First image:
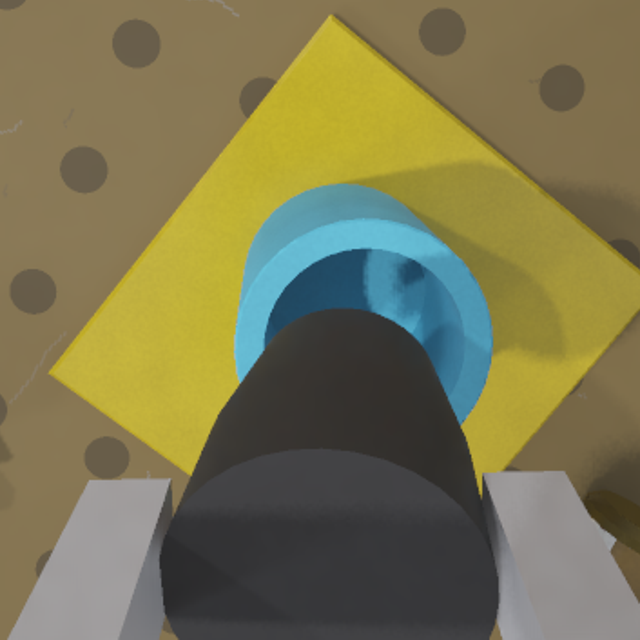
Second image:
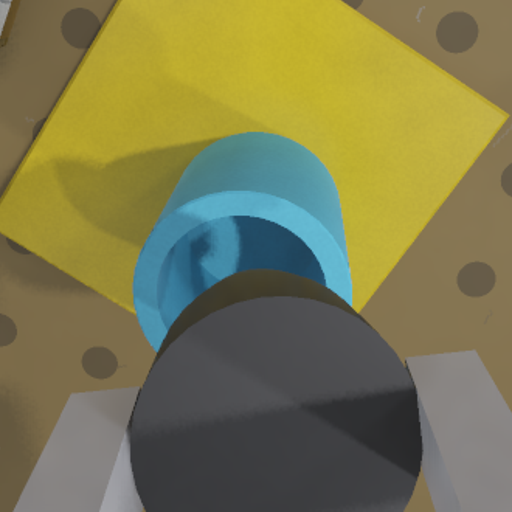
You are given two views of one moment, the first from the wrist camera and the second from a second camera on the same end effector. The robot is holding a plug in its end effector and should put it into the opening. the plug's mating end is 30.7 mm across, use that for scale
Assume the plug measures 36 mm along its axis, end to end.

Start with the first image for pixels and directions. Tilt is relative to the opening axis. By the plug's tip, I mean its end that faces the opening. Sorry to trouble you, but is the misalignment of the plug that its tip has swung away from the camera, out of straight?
No
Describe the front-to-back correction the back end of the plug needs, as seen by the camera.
Leaning toward the camera
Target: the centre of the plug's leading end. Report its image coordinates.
[345, 390]
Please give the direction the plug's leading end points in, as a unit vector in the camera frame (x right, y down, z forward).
[0.08, -0.34, 0.94]
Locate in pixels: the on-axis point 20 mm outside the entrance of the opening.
[381, 394]
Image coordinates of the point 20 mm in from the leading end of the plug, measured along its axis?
[336, 487]
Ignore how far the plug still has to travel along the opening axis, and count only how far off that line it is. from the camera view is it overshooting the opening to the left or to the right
to the left
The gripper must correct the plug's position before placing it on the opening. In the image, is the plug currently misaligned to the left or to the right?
To the left
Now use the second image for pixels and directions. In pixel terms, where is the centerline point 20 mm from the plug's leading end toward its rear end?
[269, 391]
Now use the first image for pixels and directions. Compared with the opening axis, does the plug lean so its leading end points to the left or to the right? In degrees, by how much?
right, 11°
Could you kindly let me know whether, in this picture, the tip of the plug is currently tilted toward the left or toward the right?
The tip is tilted toward the right.
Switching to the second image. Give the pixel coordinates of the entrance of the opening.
[241, 296]
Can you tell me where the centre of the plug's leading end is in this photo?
[260, 345]
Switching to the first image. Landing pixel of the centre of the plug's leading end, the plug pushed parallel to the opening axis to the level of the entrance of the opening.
[335, 348]
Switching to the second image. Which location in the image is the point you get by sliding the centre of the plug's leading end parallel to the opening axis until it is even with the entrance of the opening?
[266, 294]
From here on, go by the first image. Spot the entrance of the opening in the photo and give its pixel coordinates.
[364, 348]
